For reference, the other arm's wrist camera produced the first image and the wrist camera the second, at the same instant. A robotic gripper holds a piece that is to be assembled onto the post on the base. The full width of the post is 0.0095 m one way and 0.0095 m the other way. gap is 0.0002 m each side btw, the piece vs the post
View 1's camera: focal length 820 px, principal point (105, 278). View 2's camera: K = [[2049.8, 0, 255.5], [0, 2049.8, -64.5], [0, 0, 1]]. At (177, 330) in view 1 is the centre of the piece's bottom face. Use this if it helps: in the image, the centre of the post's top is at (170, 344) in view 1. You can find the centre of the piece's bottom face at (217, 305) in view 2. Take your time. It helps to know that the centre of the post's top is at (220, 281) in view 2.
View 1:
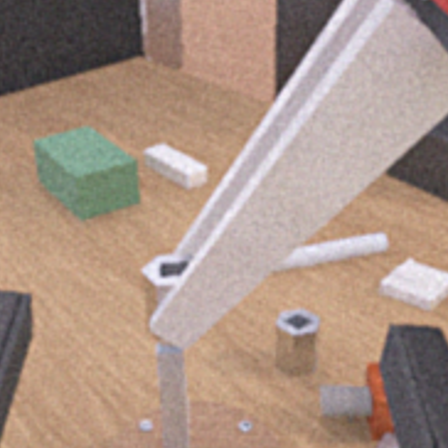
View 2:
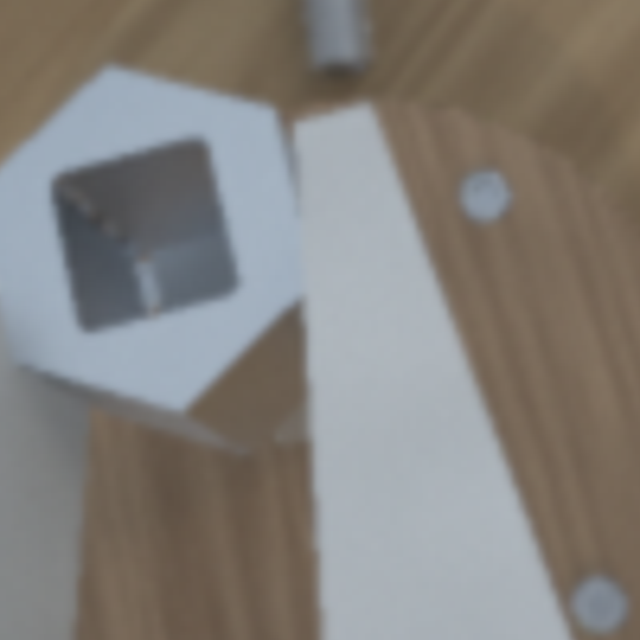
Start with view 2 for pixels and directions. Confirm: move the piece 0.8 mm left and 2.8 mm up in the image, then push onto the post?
Yes. It's already straight, so go ahead.
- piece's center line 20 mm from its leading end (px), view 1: (174, 281)
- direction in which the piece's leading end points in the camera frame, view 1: [0.10, 0.84, 0.53]
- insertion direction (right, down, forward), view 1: [0.10, 0.85, 0.52]
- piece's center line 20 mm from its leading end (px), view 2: (160, 249)
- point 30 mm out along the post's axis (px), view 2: (136, 191)
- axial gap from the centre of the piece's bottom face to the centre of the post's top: 6.0 mm
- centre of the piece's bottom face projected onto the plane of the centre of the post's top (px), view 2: (231, 319)
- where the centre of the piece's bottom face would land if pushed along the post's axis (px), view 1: (178, 344)
